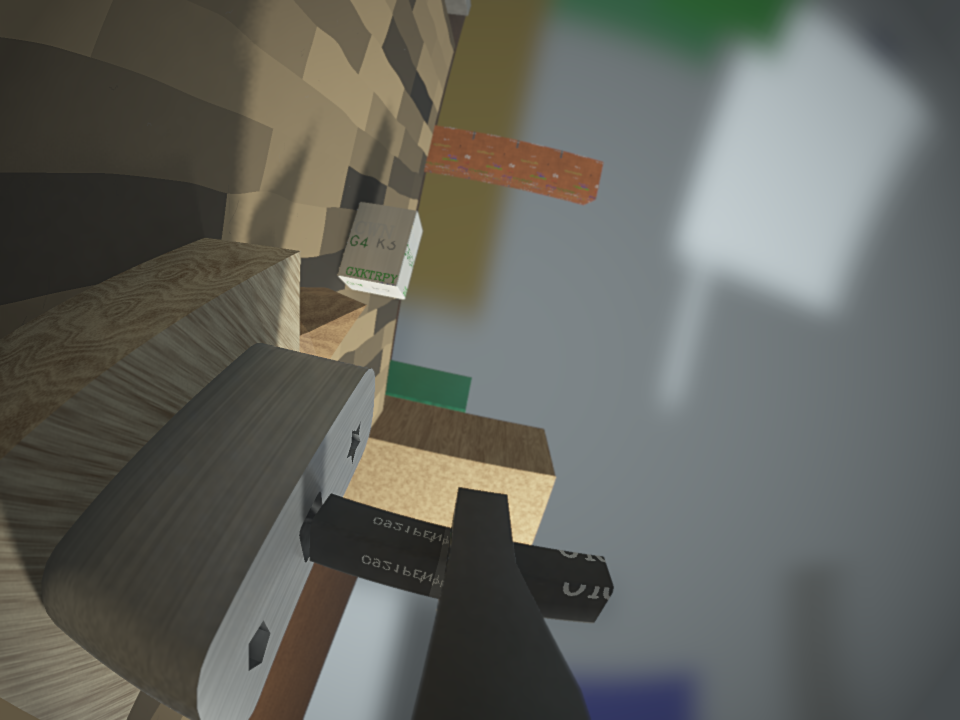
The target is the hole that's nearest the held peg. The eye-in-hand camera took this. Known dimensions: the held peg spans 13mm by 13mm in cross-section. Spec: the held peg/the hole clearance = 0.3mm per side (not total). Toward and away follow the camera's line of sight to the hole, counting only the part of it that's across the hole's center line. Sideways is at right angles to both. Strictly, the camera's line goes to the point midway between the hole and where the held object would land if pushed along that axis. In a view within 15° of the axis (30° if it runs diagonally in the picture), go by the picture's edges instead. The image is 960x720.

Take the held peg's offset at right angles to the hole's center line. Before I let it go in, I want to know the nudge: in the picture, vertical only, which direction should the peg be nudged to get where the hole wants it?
Down

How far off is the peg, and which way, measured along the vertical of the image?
0.7 mm toward the top

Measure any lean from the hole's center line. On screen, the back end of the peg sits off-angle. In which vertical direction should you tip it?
Up

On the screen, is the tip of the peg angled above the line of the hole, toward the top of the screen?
Yes
